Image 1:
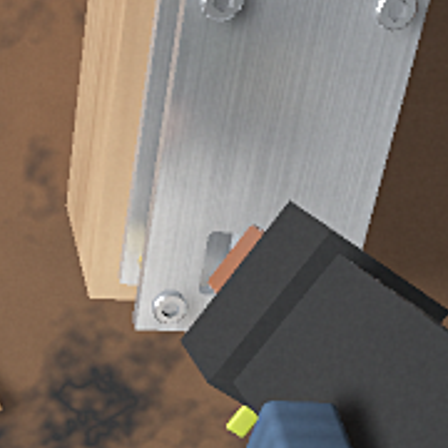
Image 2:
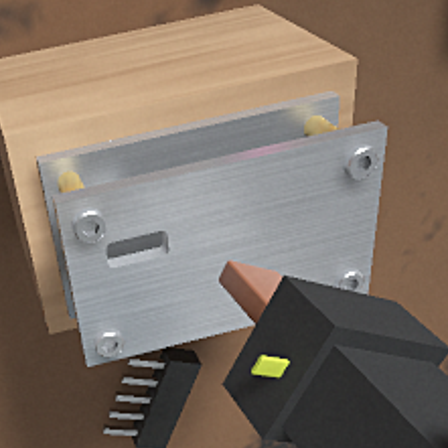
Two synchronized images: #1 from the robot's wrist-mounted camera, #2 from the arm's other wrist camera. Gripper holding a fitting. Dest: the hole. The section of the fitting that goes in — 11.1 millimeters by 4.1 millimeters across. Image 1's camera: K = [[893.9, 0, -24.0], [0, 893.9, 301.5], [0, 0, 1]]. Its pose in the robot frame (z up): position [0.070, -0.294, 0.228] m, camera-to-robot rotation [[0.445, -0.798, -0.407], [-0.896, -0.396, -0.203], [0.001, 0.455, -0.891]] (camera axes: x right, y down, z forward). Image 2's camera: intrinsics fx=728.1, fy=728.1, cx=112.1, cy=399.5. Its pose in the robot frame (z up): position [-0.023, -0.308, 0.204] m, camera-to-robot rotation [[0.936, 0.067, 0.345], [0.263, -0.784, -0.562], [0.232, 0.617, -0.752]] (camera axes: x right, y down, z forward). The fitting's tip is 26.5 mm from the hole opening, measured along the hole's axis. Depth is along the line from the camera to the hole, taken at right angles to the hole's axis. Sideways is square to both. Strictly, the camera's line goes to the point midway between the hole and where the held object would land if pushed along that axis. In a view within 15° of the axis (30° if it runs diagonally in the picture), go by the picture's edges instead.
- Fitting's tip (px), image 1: (238, 259)

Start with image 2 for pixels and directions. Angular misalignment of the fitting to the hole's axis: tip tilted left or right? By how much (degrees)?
Left, 4.2°

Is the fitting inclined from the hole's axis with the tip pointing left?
Yes
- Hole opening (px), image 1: (218, 264)
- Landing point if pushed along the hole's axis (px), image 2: (196, 209)
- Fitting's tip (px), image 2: (247, 275)
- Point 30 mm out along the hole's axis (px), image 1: (265, 345)
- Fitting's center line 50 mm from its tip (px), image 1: (404, 422)

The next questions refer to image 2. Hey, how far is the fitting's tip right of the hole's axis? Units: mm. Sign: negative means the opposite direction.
13.8

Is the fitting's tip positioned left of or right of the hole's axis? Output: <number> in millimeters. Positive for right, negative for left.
13.8
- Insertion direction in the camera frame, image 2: [-0.23, -0.62, 0.75]
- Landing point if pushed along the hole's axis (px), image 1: (199, 197)
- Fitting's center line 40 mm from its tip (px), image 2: (393, 432)
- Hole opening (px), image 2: (137, 249)

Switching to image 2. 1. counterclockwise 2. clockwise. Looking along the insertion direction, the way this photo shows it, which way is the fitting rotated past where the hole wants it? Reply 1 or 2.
2
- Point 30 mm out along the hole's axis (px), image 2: (184, 332)

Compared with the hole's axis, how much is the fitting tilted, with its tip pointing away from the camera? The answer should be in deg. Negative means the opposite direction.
-4.8

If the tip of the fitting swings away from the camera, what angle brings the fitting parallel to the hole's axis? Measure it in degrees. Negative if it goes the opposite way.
4.8
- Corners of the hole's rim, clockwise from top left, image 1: (209, 231), (240, 232), (227, 295), (197, 294)
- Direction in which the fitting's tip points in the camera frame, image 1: [-0.05, -0.36, 0.93]

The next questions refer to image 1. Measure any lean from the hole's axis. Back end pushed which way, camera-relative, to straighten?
Away from the camera.
